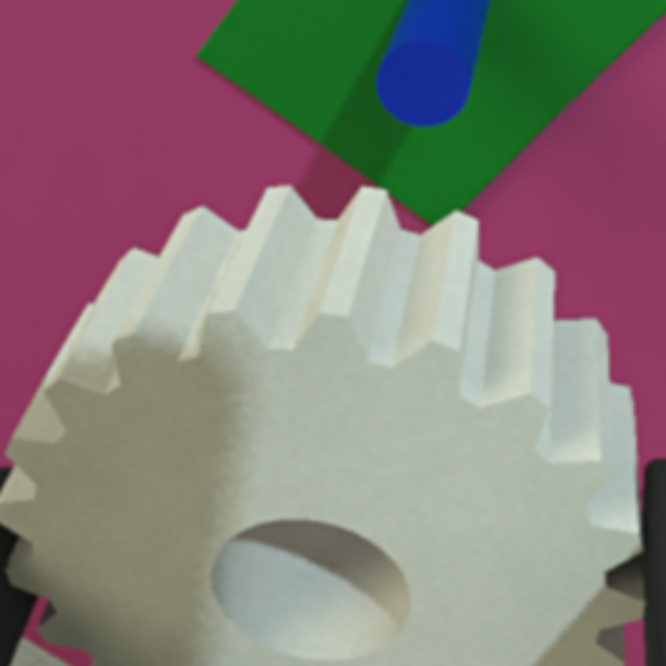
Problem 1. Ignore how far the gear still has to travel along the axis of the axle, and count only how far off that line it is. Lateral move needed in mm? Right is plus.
-2.0 mm
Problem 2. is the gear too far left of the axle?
no
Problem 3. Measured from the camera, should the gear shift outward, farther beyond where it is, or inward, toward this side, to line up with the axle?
Inward
